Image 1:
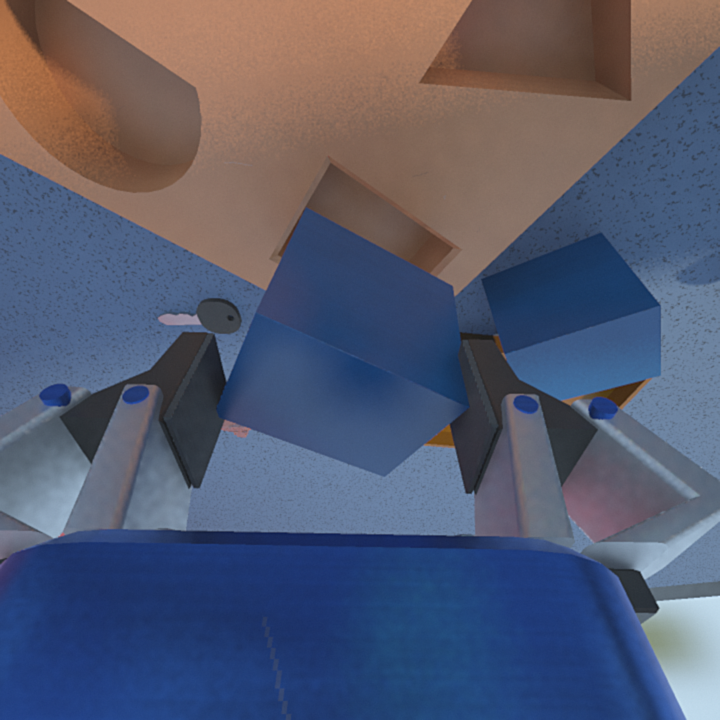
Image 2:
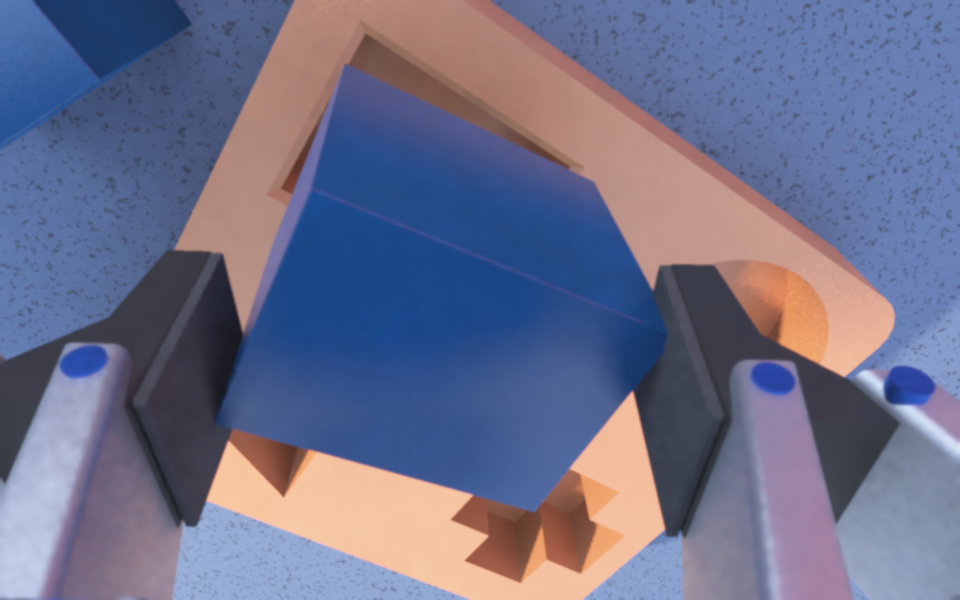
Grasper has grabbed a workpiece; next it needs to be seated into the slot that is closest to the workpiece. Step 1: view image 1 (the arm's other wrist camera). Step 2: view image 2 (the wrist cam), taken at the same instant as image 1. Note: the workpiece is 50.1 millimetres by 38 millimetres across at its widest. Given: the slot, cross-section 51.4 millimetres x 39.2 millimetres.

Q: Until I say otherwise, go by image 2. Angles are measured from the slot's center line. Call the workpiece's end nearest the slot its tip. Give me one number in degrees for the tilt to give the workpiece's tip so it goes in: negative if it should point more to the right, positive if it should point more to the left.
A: -3°
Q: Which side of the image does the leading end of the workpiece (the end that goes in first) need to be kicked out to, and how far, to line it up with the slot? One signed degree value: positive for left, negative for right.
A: -3°
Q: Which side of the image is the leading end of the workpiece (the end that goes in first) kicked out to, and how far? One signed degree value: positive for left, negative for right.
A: 3°
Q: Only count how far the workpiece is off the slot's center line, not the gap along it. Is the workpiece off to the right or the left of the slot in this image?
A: The right
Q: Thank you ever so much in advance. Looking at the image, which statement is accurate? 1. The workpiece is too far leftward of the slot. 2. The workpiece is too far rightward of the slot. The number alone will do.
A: 2
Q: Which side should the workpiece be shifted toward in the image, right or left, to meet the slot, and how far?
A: Left, 1.9 mm
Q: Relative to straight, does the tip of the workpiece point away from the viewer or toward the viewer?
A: toward
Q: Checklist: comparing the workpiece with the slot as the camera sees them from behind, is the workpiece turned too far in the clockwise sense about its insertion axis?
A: No
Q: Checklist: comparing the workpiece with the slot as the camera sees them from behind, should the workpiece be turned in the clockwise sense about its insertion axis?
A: Yes
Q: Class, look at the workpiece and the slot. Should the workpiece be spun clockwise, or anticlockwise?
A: clockwise
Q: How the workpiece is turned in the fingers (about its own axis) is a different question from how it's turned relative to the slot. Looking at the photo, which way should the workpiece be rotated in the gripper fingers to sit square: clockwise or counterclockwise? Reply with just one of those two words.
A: counterclockwise
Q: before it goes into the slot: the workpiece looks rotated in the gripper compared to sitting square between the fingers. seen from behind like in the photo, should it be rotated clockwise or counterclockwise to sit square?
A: counterclockwise
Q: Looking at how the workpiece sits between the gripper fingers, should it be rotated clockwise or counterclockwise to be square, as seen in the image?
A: Counterclockwise
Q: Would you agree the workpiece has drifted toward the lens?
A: Yes
